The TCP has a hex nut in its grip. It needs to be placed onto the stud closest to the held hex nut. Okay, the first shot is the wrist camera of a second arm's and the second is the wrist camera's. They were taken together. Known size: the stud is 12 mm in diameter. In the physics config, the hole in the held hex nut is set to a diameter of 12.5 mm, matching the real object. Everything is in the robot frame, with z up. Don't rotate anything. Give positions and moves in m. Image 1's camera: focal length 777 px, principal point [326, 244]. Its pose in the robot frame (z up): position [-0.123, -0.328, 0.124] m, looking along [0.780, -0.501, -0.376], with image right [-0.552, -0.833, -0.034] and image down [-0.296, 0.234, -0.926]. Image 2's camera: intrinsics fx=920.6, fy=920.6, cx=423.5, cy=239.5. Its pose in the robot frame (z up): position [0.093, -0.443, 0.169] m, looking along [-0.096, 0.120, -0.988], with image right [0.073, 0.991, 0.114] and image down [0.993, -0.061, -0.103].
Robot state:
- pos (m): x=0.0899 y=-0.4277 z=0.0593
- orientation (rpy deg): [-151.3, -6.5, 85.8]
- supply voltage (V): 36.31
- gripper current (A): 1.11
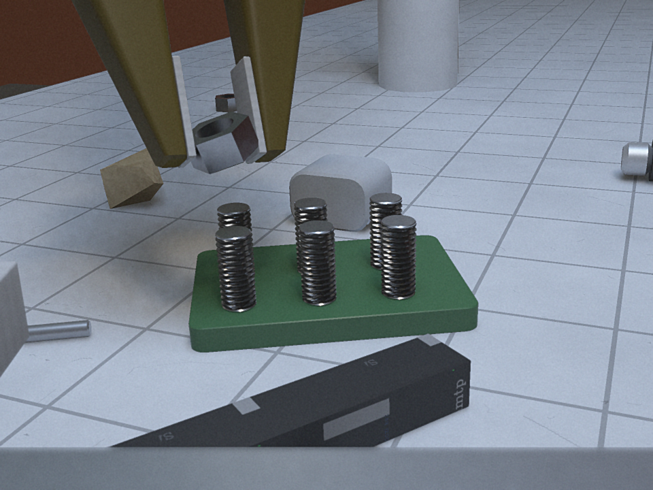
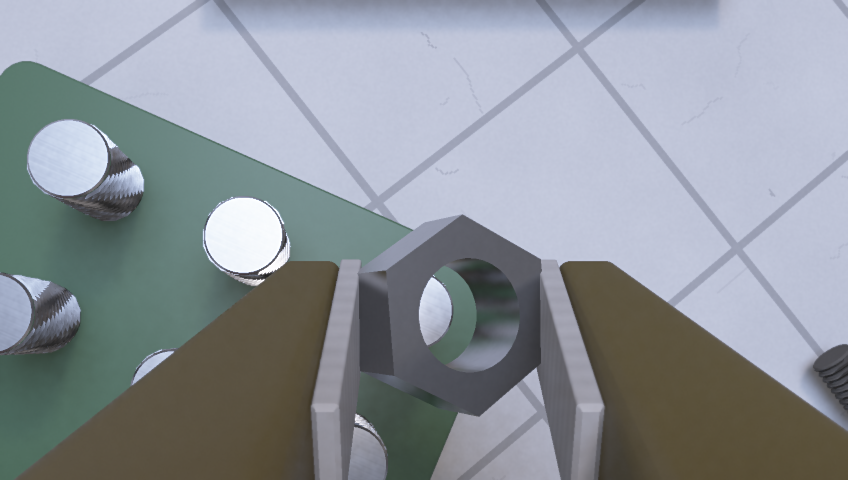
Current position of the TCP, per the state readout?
x=0.0899 y=-0.4277 z=0.0593
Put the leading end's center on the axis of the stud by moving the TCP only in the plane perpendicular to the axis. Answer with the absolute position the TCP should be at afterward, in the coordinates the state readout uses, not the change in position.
x=0.0887 y=-0.4269 z=0.0593
